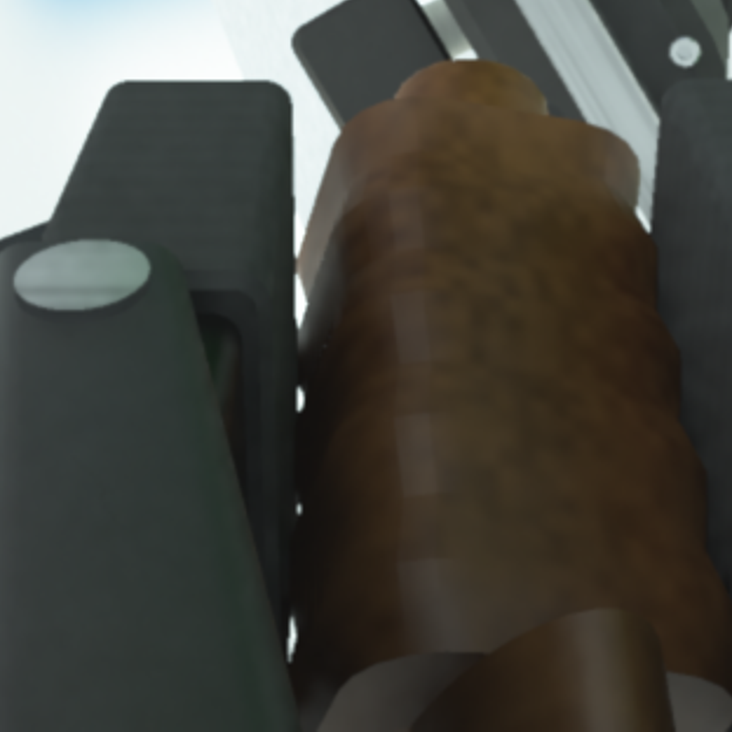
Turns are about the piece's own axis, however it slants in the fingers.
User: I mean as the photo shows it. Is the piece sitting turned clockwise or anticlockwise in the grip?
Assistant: Clockwise
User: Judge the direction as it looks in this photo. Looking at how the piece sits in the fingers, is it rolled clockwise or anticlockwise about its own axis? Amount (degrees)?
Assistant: Clockwise, 13 degrees
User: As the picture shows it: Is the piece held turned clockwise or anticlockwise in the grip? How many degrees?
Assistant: Clockwise, 13 degrees
